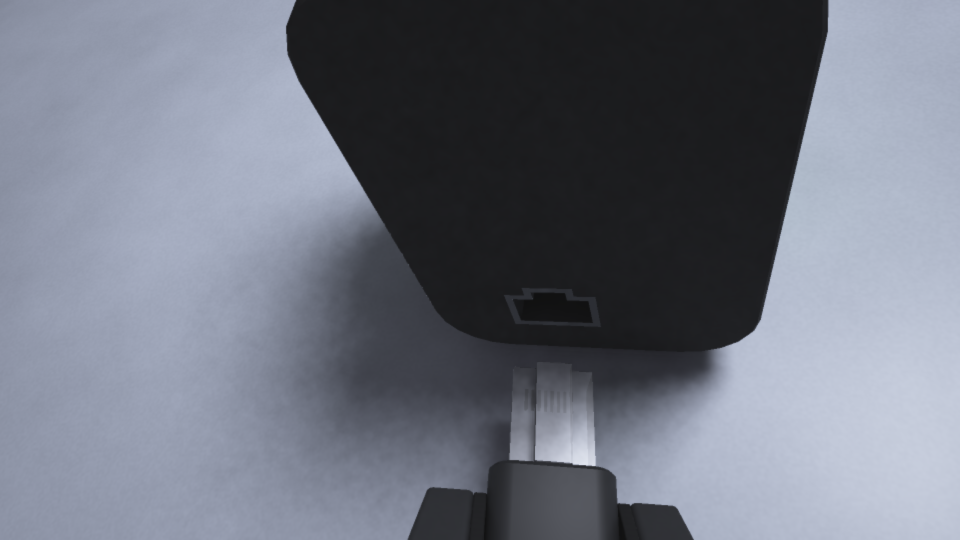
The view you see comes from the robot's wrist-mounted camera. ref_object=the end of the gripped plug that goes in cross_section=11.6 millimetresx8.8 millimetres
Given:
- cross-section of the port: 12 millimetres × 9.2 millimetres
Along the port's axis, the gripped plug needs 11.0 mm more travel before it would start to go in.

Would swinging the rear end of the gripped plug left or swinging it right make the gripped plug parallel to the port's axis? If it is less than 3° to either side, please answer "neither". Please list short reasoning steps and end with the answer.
Leading end at [551, 378]
20 mm back along its center line: [549, 514]
If it were straight, that would be at [534, 514]
The difference has a component of 15.2 px right
At about 7.51 px/mm, that's 15.2 / 7.51 = 2.0 mm
Its rear end leans asin(2.0 / 20) = 6° that way, so its leading end points left
Final answer: Left
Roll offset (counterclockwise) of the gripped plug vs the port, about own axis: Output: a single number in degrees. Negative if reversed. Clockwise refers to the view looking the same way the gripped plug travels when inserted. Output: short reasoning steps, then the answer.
Across its leading end, its midline runs from [513, 375] to [589, 381]
Matched to the port, that would run from [513, 379] to [589, 376]
So it's rolled about 14° clockwise
Final answer: -14
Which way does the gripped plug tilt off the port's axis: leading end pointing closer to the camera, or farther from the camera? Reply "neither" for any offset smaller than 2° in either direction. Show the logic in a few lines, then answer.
If it were straight, the gripped plug would be seen about 67° from end-on
It's seen about 64° from end-on
Its rear end leans 67 - 64 = 3° closer to the camera, so its leading end points farther from the camera
Final answer: Farther
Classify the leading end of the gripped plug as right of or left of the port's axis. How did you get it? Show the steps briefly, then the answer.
Leading end at [551, 378], port at [553, 310]
Gap along the axis ≈ 11.0 mm
Pushed straight in, it lands at [558, 315]
Its miss has a component of 6.0 px right
Scale that way ≈ 6.26 px/mm
Offset = 6.0 / 6.26 = 1.0 mm
Final answer: Right
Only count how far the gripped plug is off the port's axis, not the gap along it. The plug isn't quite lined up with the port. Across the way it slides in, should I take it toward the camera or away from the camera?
toward
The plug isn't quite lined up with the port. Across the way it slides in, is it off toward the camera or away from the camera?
away
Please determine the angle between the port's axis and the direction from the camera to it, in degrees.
61
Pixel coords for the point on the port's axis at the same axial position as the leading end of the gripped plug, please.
[545, 374]
